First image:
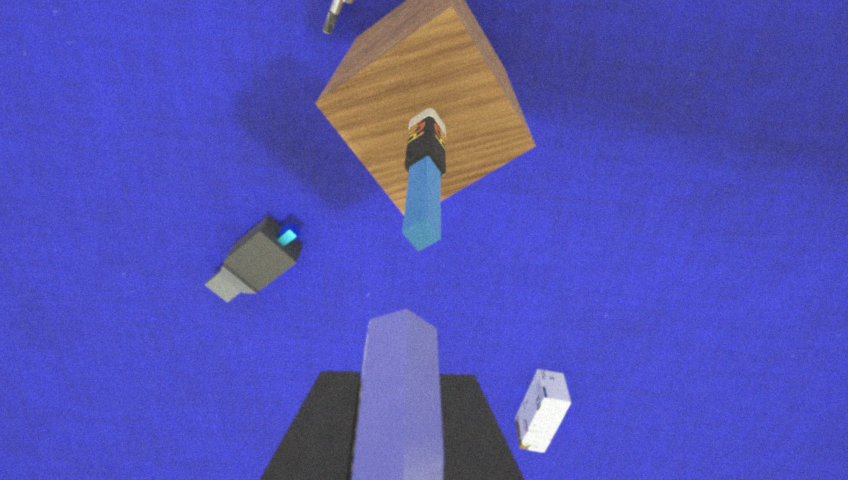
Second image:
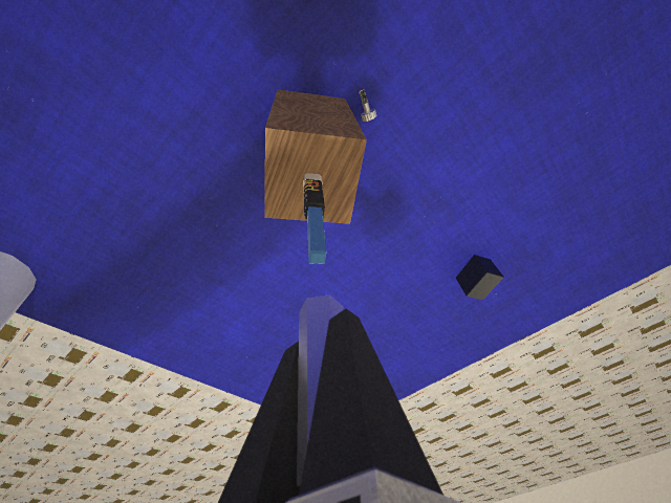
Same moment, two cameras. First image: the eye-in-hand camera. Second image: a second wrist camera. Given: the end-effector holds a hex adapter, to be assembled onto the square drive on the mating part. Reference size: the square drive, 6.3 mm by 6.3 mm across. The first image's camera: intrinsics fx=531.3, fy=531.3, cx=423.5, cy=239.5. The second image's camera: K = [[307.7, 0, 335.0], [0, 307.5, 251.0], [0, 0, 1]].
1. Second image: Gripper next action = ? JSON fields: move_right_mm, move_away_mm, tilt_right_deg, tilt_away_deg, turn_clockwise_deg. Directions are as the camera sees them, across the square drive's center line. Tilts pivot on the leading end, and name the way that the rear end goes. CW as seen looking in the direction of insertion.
{"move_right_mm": -0.1, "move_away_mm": 4.0, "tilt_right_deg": 1, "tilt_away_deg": -3, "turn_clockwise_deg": -15}
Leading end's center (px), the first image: [400, 337]
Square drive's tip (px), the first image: [421, 237]
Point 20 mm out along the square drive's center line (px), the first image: [418, 294]
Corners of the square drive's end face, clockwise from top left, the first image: [404, 234], [424, 222], [438, 240], [418, 251]
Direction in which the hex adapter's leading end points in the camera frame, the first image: [-0.02, -0.51, 0.86]
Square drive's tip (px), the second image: [317, 258]
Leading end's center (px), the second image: [321, 308]
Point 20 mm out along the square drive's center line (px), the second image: [320, 296]
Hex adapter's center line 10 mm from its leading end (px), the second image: [322, 336]
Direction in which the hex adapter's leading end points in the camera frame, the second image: [-0.08, -0.64, 0.76]
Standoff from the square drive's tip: 28.9 mm
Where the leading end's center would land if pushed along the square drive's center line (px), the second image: [317, 250]
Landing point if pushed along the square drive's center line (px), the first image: [408, 247]
